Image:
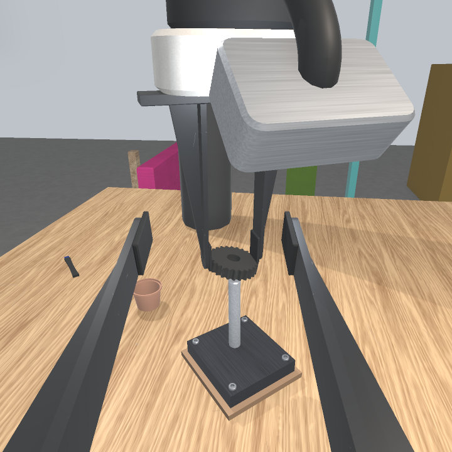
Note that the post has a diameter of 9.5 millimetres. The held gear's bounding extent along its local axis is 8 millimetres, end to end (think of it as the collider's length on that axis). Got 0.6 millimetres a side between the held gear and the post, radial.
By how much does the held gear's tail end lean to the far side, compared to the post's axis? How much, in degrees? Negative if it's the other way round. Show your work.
Leading end at (231,267)
10 mm back along its center line: (234,255)
If it were straight, that would be at (231,255)
The difference has a component of 0.1 px to the far side
At about 0.66 px/mm, that's 0.1 / 0.66 = 0.2 mm
Its tail end leans asin(0.2 / 10) = 1° that way, so its leading end points to the near side
Final answer: 1
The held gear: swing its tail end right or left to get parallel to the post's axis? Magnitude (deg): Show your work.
Leading end at (231,267)
10 mm back along its center line: (234,255)
If it were straight, that would be at (231,255)
The difference has a component of 2.5 px right
At about 1.36 px/mm, that's 2.5 / 1.36 = 1.8 mm
Its tail end leans asin(1.8 / 10) = 10° that way, so its leading end points left
Final answer: 10° left
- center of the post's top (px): (234,279)
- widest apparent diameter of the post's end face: 11 px
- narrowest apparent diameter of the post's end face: 6 px
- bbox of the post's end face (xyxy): [229, 277, 239, 282]
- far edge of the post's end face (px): (234,277)
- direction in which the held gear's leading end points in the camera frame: [-0.17, 0.91, 0.39]
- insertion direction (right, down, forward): [0.01, 0.91, 0.41]
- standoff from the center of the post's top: 11.0 mm
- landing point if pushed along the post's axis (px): (231,279)
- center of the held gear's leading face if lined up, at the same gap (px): (234,267)
